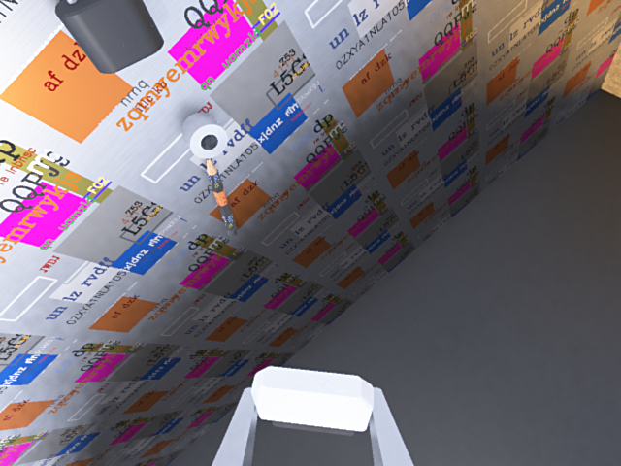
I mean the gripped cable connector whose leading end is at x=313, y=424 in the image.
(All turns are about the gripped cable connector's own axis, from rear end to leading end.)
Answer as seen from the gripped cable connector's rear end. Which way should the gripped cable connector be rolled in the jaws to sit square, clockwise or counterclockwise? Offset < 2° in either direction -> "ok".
Counterclockwise
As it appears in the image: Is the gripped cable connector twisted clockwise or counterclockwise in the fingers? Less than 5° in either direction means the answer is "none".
Clockwise
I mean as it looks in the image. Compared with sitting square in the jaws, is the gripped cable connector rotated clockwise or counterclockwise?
Clockwise
